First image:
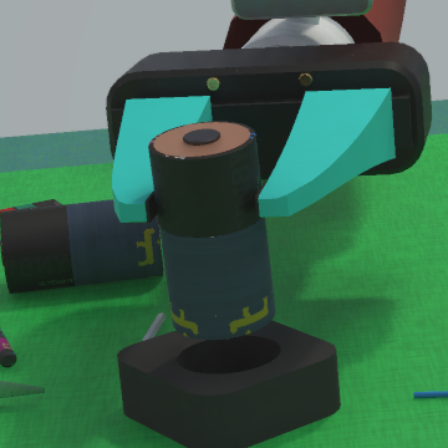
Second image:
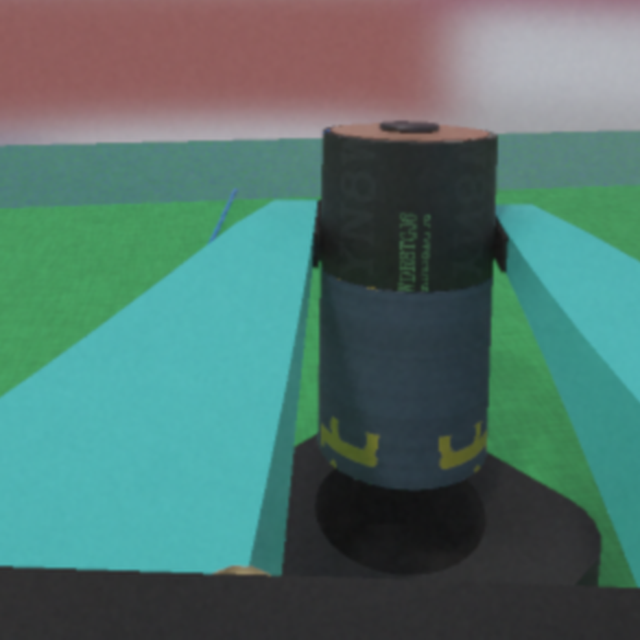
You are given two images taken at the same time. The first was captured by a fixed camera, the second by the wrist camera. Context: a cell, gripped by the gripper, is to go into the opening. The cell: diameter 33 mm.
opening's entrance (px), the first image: (229, 354)
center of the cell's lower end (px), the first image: (224, 317)
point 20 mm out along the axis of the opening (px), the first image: (223, 295)
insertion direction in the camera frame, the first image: [0.06, 0.97, 0.25]
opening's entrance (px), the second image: (399, 506)
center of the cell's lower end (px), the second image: (401, 440)
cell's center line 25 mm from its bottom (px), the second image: (404, 316)
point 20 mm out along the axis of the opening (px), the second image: (402, 414)
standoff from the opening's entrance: 13.2 mm
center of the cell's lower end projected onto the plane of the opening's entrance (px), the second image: (399, 500)
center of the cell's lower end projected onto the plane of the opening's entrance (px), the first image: (228, 355)
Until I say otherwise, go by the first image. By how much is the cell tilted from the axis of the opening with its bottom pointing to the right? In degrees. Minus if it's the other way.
+1.5
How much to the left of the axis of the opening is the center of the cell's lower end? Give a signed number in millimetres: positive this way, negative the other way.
+0.3
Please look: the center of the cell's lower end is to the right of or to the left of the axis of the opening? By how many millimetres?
0.3 mm left
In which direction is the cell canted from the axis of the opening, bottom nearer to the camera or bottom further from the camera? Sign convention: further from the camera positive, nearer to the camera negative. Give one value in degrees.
+6.1
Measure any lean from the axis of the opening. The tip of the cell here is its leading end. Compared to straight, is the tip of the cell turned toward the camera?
No
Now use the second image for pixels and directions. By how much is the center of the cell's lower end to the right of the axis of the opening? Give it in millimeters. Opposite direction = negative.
-0.1
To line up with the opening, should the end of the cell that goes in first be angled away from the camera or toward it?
away
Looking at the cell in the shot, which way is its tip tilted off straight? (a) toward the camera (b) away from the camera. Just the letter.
a
